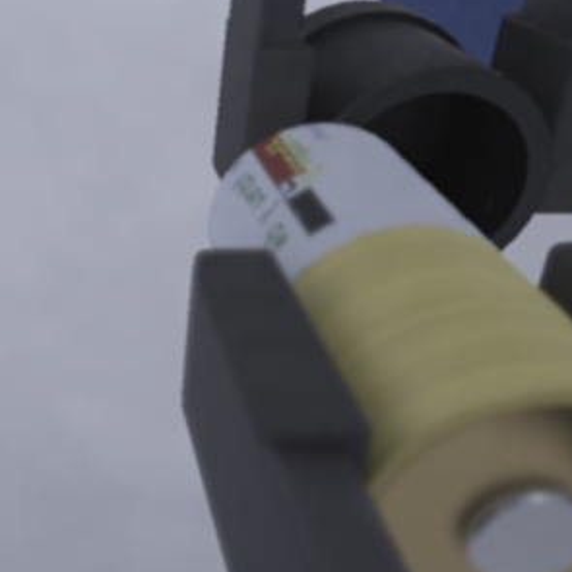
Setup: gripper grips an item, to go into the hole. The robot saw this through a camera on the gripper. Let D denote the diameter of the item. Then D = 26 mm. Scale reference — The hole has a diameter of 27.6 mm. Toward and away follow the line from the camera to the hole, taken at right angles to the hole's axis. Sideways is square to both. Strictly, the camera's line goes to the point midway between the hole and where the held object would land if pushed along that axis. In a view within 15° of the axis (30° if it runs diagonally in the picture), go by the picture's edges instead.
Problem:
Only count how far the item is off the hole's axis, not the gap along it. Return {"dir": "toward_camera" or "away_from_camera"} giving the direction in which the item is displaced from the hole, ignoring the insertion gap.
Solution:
{"dir": "toward_camera"}

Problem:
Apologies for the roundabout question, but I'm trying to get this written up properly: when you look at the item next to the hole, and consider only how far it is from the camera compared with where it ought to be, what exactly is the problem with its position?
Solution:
It's too close to the camera

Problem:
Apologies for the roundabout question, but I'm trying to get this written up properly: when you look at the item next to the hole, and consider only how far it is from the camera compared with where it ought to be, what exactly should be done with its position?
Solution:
Move it farther from the camera

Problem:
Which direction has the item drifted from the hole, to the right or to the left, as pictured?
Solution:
It has drifted to the left.

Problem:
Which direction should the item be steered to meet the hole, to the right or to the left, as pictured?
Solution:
It should be steered to the right.
